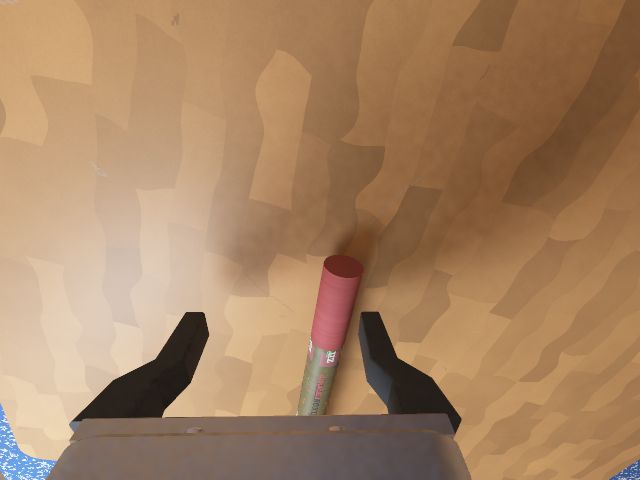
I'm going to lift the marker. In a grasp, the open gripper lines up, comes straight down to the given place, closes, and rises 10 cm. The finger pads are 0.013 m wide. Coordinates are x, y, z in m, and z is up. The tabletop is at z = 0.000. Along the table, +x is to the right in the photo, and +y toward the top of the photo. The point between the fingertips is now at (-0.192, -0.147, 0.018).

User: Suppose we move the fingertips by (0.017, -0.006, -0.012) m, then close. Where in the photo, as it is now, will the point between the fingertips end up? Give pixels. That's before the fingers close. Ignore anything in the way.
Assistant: (324, 313)

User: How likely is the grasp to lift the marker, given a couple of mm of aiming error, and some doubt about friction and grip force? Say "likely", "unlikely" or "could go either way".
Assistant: could go either way

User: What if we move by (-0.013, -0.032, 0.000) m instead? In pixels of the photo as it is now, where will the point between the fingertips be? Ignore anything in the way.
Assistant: (259, 376)

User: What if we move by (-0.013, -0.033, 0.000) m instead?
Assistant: (259, 378)

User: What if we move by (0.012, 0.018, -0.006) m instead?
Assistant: (314, 279)
